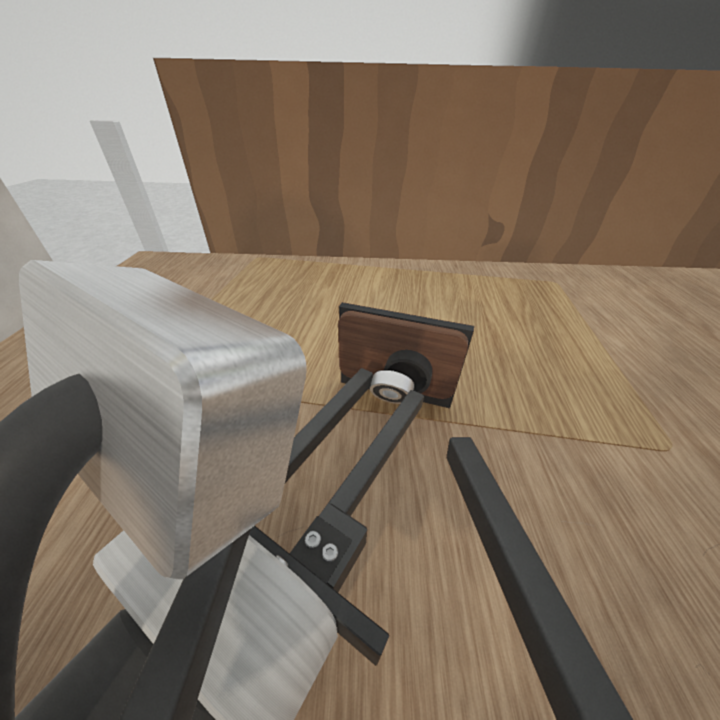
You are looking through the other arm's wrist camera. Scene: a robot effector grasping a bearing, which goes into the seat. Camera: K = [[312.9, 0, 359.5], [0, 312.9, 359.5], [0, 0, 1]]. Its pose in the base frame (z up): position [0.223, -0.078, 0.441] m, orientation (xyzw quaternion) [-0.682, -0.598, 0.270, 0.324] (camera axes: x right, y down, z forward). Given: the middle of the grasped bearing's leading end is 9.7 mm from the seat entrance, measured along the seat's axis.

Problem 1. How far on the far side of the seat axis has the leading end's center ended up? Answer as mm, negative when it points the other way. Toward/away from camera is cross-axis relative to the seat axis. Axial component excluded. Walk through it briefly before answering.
Leading end at (393, 381), seat at (406, 377)
Gap along the axis ≈ 9.7 mm
Pushed straight in, it lands at (396, 372)
Its miss has a component of 2.6 px toward the camera
Scale that way ≈ 1.13 px/mm
Offset = 2.6 / 1.13 = 2.3 mm
So: -2.3

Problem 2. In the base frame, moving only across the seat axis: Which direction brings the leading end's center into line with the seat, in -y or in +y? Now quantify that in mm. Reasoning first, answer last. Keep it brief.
Move right ≈ 7.0 mm, along [0.43, 0.89, -0.12]
Move away from the camera ≈ 2.3 mm, along [-0.05, -0.11, -0.99]
y: 7.0 × 0.89 + 2.3 × -0.11 = 6.0 mm
So: 6.0 mm +y

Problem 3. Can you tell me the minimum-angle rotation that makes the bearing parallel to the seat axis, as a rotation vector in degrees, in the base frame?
[-8, -17, -1]

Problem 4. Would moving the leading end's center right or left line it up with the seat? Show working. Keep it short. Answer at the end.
Leading end at (393, 381), seat at (406, 377)
Gap along the axis ≈ 9.7 mm
Pushed straight in, it lands at (396, 372)
Its miss has a component of 10.8 px left
Scale that way ≈ 1.55 px/mm
Offset = 10.8 / 1.55 = 7.0 mm
So: right

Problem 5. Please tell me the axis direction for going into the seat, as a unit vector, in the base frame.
[-0.90, 0.43, 0.00]

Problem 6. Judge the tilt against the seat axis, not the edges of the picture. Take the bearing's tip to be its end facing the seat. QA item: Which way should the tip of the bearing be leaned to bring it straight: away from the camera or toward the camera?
The tip should be leaned 19° away from the camera.

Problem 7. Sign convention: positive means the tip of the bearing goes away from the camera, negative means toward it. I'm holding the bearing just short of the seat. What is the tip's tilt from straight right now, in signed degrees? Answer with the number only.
-19
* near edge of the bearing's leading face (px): (396, 372)
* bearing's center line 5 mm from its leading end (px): (391, 388)
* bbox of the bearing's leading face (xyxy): [373, 370, 414, 392]
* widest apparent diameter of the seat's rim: 41 px
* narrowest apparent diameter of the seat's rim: 30 px
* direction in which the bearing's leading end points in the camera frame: [0.28, -0.83, 0.49]
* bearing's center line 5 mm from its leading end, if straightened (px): (391, 387)
